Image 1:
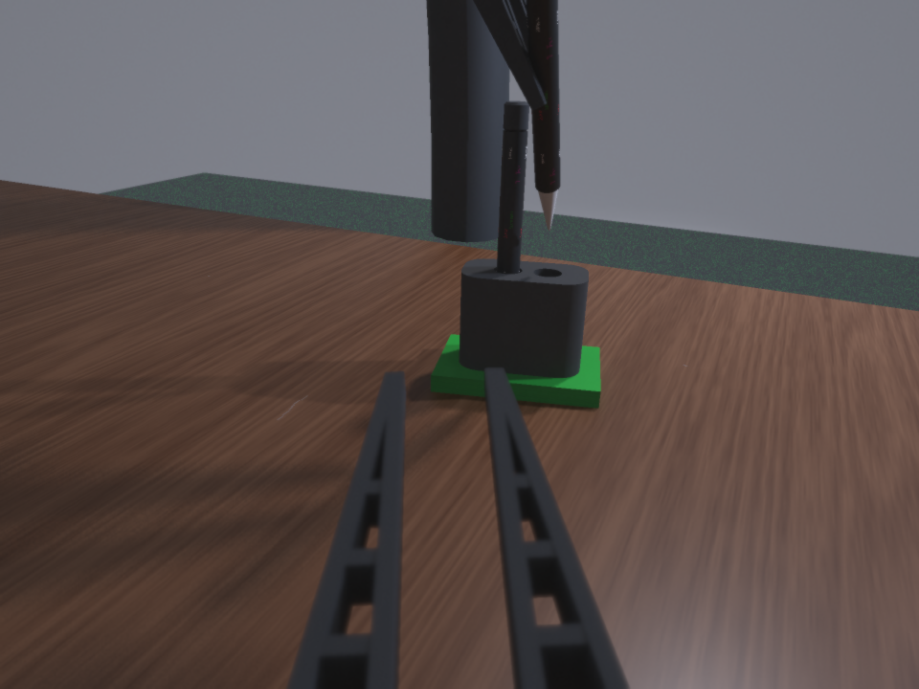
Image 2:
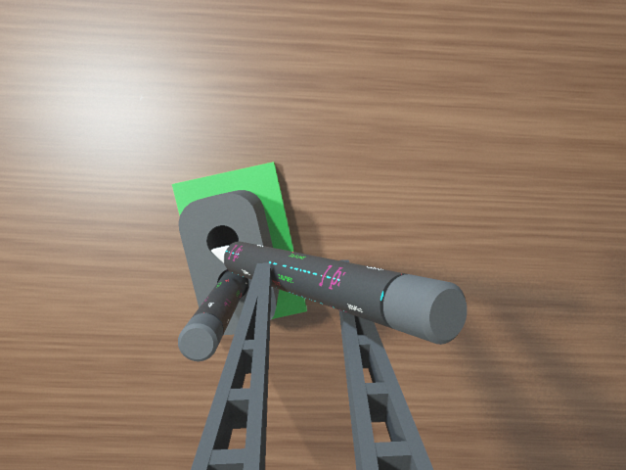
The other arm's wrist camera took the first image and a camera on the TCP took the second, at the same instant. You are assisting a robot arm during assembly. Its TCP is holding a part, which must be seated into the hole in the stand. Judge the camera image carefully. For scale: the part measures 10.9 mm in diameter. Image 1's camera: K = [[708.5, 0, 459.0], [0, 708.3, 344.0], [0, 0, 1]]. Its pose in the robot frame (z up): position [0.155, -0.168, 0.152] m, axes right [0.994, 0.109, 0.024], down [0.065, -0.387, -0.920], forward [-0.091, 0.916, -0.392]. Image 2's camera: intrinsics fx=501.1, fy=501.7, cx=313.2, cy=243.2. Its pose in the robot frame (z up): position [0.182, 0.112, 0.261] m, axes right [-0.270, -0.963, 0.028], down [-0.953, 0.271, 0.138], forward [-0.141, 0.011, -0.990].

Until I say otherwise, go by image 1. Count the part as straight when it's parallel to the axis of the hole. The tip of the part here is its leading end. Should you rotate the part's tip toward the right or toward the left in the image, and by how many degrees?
Toward the left, 5°
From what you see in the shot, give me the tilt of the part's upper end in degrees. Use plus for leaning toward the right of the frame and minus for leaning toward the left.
-5°
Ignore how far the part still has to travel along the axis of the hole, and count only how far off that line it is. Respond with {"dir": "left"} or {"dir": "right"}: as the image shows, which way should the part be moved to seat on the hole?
{"dir": "right"}
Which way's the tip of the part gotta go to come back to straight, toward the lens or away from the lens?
Toward
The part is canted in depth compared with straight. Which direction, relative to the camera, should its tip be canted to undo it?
Toward the camera
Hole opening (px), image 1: [547, 272]
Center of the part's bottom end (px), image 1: [549, 229]
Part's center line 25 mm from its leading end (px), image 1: [547, 185]
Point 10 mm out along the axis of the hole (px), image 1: [549, 251]
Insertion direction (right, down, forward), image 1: [-0.02, 0.92, 0.39]
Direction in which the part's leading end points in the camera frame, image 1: [0.12, 0.62, 0.77]
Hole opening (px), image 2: [222, 241]
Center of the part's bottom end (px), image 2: [213, 250]
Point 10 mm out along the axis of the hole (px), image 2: [218, 244]
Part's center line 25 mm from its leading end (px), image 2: [238, 257]
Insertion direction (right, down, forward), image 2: [-0.03, -0.14, 0.99]
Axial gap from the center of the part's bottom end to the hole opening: 20.1 mm
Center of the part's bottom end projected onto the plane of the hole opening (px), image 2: [221, 243]
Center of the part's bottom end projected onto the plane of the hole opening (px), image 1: [546, 272]
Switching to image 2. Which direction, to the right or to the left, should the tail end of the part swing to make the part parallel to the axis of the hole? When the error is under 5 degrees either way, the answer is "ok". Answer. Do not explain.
Left
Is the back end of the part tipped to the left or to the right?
right
